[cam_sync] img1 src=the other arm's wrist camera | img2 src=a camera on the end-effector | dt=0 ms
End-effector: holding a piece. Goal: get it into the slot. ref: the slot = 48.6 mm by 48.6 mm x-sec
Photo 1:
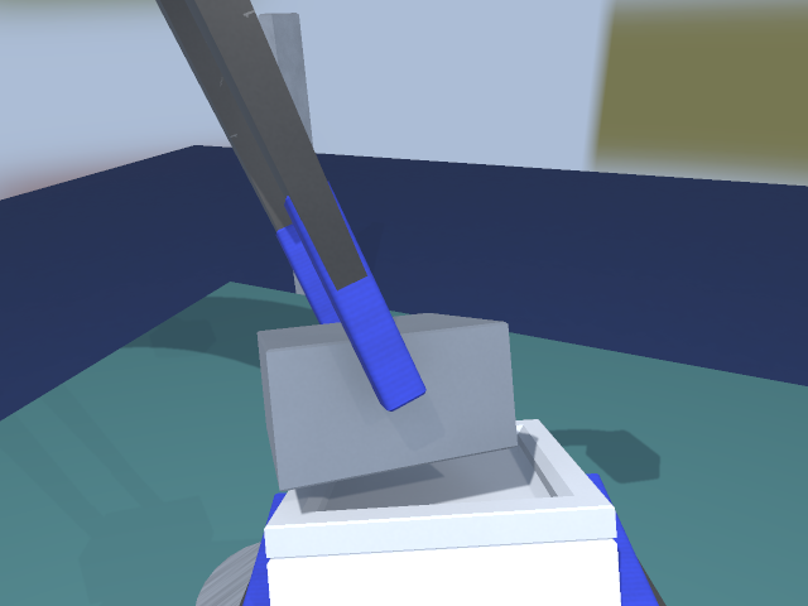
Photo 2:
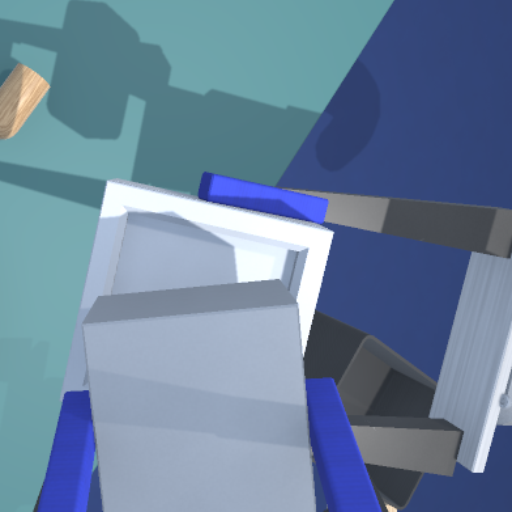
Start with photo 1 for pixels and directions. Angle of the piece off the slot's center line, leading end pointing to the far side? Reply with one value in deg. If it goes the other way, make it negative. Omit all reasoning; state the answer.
1
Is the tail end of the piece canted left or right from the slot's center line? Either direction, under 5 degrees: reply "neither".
neither
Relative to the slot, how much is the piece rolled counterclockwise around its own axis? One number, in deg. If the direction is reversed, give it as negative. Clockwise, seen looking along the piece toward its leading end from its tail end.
18
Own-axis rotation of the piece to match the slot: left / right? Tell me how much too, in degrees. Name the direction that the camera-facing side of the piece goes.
left, 18 degrees
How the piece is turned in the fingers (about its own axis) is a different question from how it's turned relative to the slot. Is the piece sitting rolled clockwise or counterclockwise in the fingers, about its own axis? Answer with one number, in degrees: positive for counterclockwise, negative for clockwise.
2
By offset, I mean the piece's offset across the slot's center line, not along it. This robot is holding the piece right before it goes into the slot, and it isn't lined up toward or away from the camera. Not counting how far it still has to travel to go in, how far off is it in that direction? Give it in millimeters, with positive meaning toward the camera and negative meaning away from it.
+3.0 mm
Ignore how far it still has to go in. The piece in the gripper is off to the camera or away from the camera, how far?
To the camera, 3.0 mm.
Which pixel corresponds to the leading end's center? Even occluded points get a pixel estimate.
(376, 437)
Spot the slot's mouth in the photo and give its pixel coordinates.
(433, 460)
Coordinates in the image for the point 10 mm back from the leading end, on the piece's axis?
(372, 395)
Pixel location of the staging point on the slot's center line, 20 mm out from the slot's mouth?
(427, 377)
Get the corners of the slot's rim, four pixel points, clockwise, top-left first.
(346, 438), (517, 427), (561, 492), (313, 507)
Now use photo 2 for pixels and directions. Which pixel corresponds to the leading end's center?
(197, 375)
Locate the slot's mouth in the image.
(194, 318)
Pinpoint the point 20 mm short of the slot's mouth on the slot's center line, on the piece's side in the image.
(194, 340)
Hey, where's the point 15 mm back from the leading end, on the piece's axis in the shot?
(198, 399)
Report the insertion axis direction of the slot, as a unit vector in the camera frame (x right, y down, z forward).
[0.03, -0.06, 1.00]
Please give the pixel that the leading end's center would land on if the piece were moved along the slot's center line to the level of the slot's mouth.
(196, 365)
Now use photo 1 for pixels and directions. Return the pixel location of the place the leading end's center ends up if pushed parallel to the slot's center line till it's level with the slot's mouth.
(378, 468)
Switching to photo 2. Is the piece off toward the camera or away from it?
away
